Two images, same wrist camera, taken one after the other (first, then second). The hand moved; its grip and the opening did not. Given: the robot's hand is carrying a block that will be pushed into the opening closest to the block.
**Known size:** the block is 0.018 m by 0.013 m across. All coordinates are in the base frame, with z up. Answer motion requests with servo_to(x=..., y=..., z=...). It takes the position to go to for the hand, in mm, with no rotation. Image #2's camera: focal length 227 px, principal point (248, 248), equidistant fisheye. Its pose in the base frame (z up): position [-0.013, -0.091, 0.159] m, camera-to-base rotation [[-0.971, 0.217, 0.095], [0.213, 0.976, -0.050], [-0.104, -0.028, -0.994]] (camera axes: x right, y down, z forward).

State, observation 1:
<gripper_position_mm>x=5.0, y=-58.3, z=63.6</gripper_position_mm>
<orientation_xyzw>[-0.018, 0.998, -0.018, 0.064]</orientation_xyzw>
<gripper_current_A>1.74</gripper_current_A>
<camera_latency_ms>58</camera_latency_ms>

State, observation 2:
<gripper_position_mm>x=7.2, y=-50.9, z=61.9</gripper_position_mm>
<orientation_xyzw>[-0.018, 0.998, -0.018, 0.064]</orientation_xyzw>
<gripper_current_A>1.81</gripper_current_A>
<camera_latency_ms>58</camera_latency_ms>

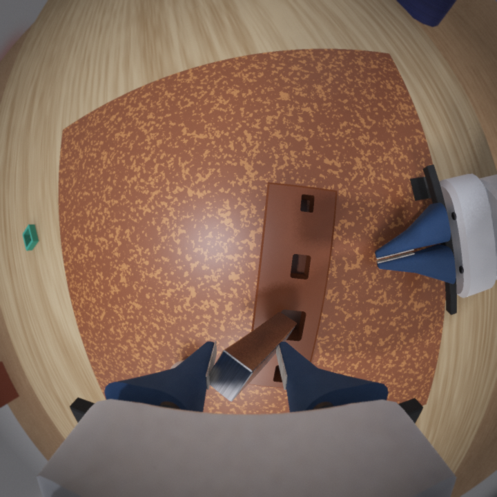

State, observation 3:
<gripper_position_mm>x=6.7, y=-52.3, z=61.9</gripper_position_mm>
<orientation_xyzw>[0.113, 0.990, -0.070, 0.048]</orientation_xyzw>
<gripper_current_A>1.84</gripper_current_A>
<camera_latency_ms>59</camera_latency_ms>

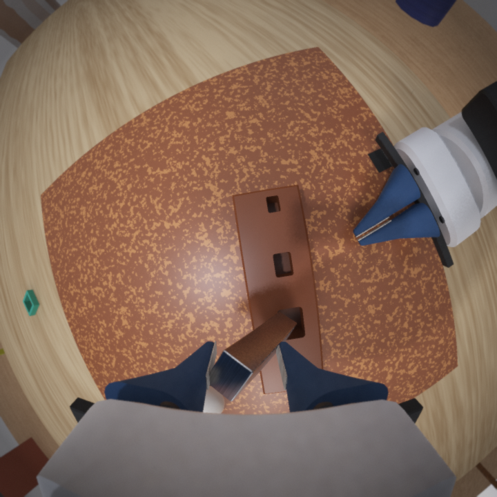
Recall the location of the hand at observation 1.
x=5.0, y=-58.3, z=63.6
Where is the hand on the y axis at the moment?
-52.3
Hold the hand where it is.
servo_to(x=6.7, y=-52.3, z=61.9)
